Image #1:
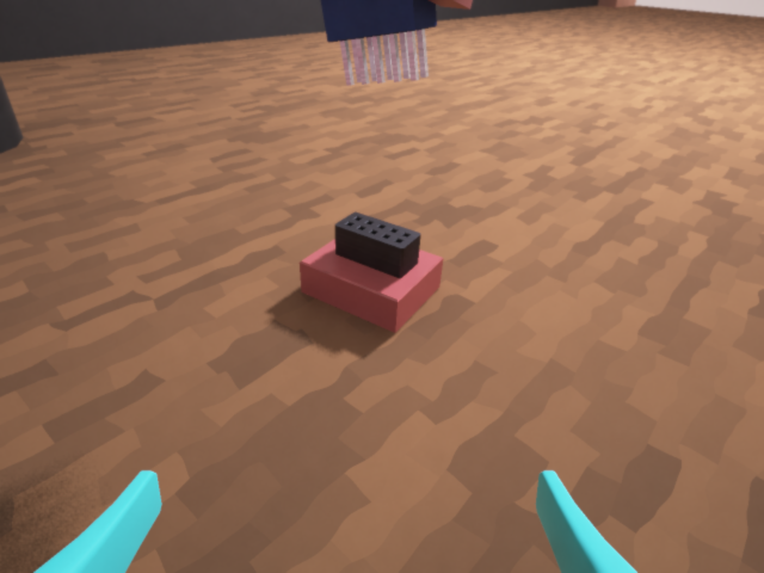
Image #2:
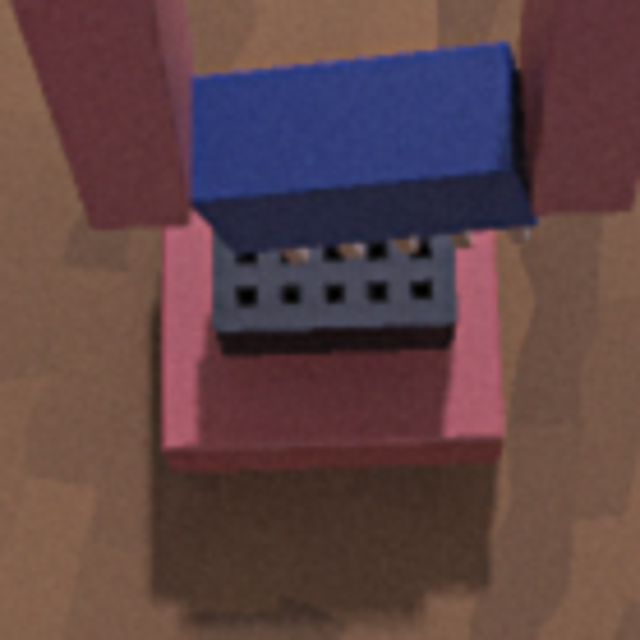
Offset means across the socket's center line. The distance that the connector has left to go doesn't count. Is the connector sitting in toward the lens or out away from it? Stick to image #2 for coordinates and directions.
in
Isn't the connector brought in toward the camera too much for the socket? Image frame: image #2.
Yes
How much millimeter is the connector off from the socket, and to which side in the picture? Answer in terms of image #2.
7.7 mm to the right
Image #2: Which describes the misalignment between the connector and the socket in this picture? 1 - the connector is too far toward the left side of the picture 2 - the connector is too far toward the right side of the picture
2
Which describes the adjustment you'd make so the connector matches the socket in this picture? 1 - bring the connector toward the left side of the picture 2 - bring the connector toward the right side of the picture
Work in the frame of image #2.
1
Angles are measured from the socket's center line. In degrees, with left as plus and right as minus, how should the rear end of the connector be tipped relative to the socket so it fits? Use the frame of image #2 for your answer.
-12°
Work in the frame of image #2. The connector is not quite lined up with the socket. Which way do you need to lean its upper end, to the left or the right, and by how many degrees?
To the right, 12°
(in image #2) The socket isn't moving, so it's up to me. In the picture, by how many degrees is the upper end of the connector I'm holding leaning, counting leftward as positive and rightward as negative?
12°
